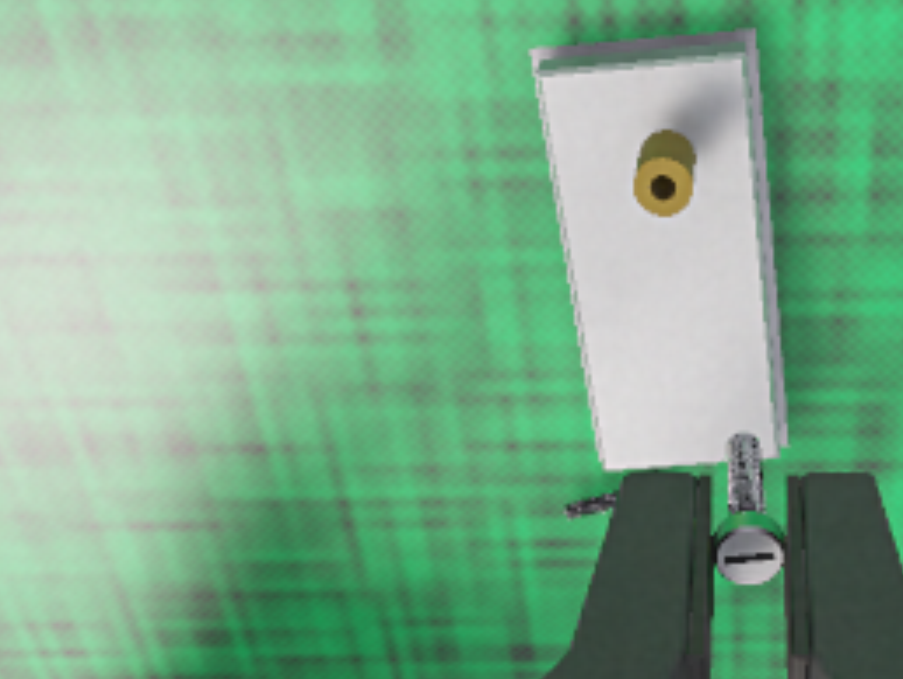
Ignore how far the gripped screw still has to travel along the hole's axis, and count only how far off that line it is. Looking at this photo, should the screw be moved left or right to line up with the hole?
It should be moved left.
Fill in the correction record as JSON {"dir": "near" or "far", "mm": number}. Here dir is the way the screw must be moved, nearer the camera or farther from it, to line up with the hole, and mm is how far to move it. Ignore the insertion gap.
{"dir": "far", "mm": 3}
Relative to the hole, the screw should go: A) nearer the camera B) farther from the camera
B
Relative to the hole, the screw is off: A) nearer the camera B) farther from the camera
A
